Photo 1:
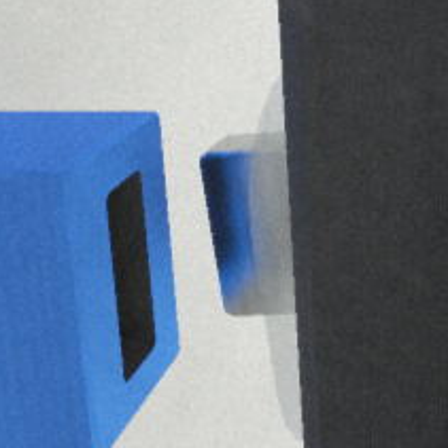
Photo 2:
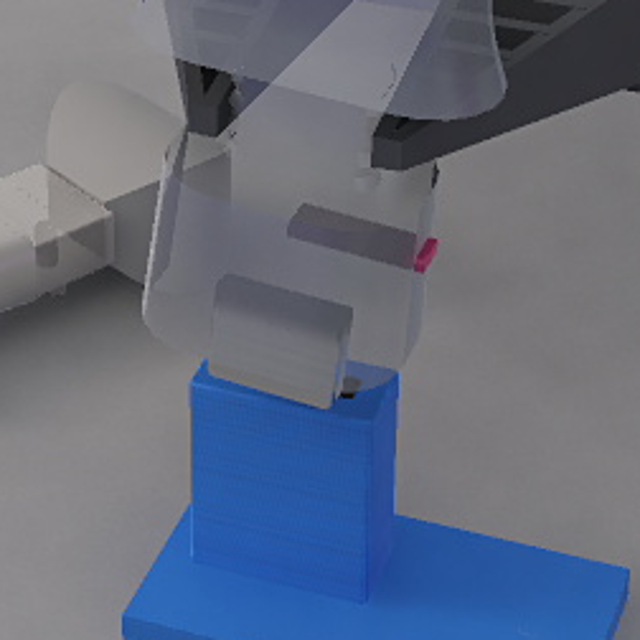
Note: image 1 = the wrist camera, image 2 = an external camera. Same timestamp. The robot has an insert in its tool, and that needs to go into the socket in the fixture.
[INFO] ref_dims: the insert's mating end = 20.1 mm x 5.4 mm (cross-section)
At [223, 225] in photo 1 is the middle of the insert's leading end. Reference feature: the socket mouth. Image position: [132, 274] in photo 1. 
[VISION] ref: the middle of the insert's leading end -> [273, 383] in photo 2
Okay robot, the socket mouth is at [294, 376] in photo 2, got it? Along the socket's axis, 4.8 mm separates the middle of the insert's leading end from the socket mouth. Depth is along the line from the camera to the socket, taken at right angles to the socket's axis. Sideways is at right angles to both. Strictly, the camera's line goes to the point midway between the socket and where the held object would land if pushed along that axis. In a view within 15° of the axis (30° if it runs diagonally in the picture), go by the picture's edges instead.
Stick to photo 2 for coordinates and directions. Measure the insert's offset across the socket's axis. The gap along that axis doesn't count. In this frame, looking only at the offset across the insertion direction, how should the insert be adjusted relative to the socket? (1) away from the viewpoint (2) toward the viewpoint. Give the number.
1
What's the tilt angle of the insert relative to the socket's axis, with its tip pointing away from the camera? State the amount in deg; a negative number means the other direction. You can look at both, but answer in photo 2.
-1.1
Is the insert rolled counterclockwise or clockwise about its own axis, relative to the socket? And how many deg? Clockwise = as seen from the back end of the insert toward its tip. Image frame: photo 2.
Clockwise, 0.1°
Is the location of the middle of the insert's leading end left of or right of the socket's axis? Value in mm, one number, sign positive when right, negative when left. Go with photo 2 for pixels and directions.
-3.1
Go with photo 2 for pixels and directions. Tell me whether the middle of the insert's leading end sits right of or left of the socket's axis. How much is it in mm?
Left, 3.1 mm
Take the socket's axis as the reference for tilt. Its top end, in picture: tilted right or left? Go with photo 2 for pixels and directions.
right
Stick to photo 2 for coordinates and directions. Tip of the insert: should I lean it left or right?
Right.
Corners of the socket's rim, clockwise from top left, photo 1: [105, 195], [140, 167], [156, 345], [124, 386]
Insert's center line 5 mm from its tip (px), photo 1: [266, 223]
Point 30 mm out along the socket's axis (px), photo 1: [431, 273]
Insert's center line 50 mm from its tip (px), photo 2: [311, 92]
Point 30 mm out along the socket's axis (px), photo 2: [297, 210]
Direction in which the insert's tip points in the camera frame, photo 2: [-0.07, 0.87, 0.50]
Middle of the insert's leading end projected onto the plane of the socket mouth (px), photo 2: [273, 409]
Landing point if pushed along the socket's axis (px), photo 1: [181, 225]
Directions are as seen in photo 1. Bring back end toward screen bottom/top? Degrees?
Toward screen bottom, 2.6°
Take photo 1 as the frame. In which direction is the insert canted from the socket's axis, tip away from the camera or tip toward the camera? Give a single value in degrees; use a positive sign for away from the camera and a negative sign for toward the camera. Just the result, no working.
4.9
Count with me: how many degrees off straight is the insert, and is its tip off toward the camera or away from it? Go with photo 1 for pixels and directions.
4.9 degrees, away from the camera.
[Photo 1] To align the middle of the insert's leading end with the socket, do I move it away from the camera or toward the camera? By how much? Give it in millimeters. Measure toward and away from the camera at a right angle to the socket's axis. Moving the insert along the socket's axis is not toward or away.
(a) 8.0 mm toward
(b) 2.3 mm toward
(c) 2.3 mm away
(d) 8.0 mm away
a
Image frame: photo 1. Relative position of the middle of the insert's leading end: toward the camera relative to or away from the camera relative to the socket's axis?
Away
